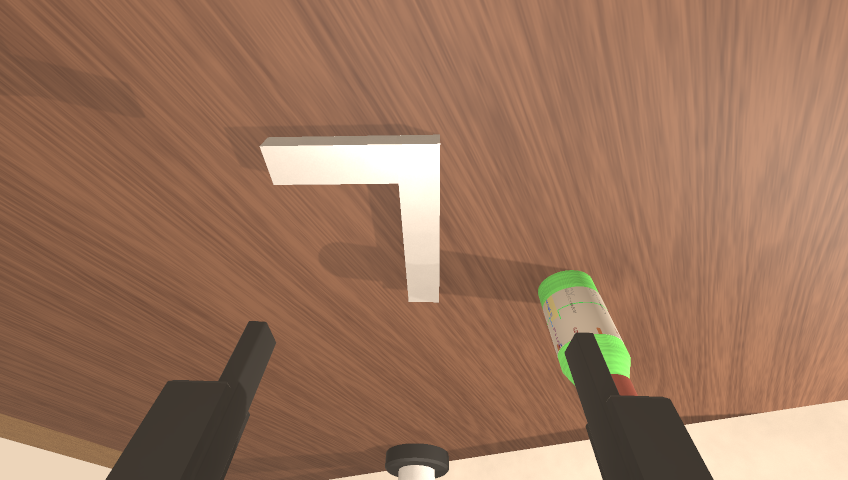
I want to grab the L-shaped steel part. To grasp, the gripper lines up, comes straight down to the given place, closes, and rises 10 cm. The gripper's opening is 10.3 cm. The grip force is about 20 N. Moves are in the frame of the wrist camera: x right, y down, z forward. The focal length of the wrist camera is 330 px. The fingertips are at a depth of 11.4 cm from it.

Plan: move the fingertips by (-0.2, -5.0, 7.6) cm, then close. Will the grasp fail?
No.

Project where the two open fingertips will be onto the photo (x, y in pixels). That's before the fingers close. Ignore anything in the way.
(329, 208) and (507, 215)

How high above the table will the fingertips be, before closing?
0.6 cm

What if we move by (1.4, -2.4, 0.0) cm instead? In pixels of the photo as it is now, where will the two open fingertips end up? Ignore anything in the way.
(311, 262) and (608, 272)
